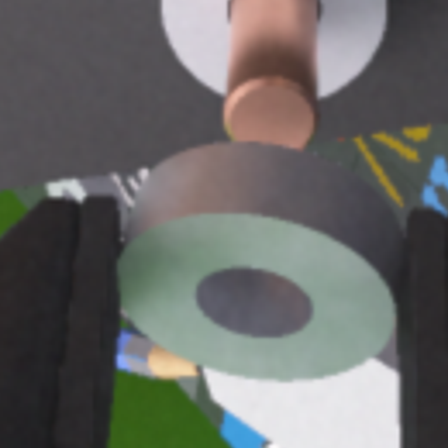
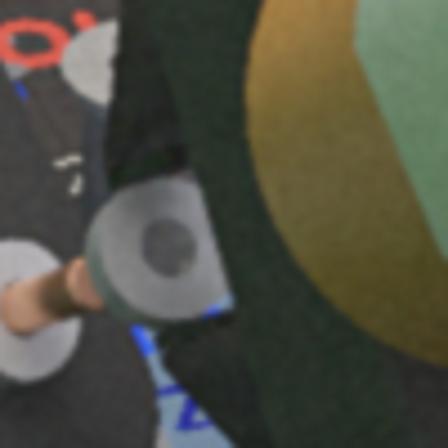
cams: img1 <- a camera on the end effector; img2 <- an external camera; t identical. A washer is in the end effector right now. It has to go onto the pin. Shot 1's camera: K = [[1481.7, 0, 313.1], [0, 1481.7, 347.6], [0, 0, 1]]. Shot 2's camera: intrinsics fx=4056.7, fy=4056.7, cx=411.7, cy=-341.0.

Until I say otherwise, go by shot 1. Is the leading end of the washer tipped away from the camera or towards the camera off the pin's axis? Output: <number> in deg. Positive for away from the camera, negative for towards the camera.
-14

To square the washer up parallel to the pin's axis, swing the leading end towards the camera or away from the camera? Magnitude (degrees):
14° away

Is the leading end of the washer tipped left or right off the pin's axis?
Right

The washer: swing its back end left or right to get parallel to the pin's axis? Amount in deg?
8° right

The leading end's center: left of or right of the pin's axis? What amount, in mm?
0.0 mm

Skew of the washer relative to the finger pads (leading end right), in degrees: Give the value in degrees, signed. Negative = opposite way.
7
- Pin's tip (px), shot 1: (271, 121)
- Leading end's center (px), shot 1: (268, 231)
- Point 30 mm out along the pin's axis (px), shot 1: (263, 440)
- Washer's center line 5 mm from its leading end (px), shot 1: (255, 296)
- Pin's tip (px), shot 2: (93, 283)
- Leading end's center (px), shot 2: (152, 261)
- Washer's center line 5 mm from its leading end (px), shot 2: (167, 249)
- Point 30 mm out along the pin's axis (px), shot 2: (245, 228)
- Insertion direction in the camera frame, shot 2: [-0.63, 0.32, 0.71]
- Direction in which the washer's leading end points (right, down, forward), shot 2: [-0.39, 0.40, 0.83]
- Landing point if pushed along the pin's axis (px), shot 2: (93, 283)
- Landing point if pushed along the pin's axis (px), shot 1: (271, 121)

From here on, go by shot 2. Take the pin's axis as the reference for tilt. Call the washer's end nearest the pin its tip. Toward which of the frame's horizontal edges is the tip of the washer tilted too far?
Toward the bottom edge
